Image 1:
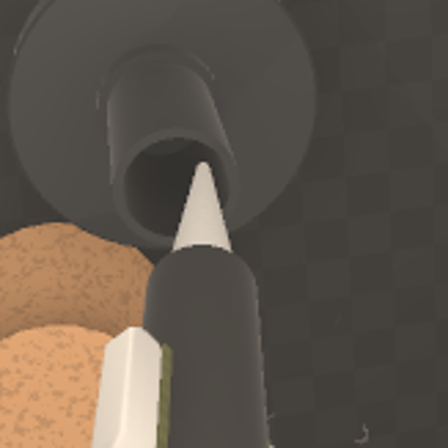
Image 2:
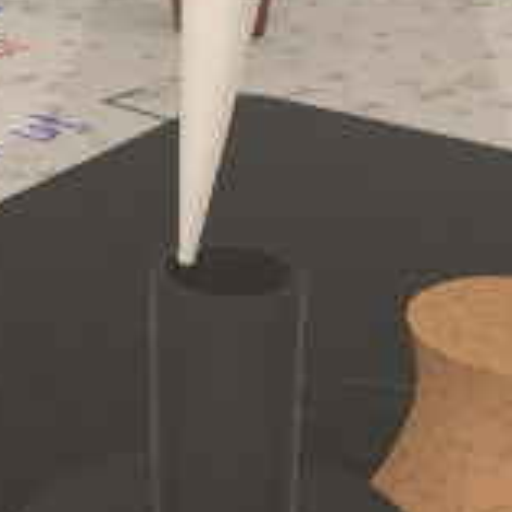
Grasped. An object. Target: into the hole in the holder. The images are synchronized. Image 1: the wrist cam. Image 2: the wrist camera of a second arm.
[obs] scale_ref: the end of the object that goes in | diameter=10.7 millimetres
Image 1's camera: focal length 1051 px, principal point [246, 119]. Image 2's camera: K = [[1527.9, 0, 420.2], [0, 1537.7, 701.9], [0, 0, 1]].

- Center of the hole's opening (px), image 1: [176, 188]
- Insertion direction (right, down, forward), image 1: [-0.15, -0.34, 0.93]
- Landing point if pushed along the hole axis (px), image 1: [202, 164]
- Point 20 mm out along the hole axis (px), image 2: [231, 126]

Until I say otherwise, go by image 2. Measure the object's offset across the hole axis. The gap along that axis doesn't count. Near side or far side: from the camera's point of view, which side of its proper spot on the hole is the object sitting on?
Near side

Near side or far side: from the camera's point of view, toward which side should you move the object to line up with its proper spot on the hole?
Far side
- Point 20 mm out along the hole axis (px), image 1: [187, 239]
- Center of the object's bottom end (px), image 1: [203, 168]
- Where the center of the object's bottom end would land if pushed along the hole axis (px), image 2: [186, 270]
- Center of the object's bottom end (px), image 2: [186, 261]
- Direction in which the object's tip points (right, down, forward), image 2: [-0.22, 0.77, 0.60]
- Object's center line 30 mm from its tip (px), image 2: [214, 39]
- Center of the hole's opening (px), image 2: [228, 270]

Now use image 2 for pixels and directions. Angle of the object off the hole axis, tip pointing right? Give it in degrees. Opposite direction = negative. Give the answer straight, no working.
-7

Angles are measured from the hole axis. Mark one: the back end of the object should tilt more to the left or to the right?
left

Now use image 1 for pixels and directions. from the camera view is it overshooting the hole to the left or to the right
to the right

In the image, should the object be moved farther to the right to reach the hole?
No
